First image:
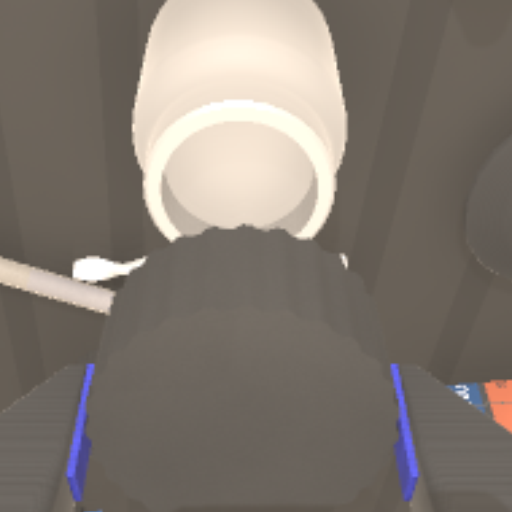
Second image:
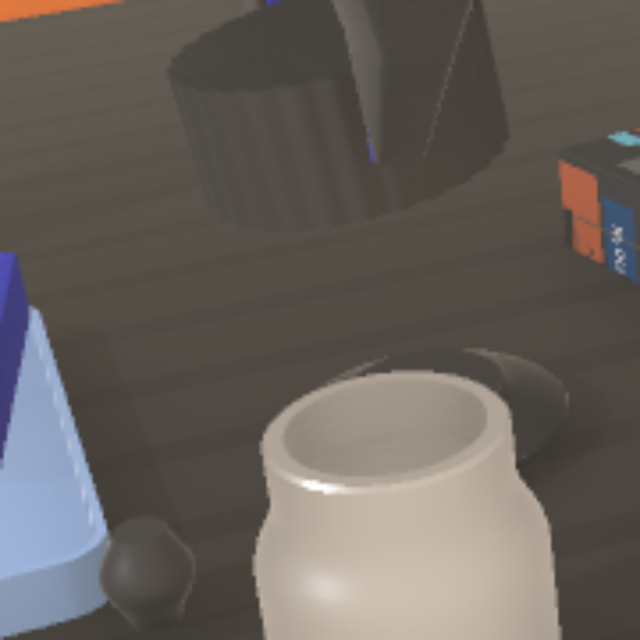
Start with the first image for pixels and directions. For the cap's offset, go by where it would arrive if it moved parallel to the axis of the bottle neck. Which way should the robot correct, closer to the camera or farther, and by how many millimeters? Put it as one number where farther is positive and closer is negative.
-1.6 mm

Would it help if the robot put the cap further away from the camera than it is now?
No

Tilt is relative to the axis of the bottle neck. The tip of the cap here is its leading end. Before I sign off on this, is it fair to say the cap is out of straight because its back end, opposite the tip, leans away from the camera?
No
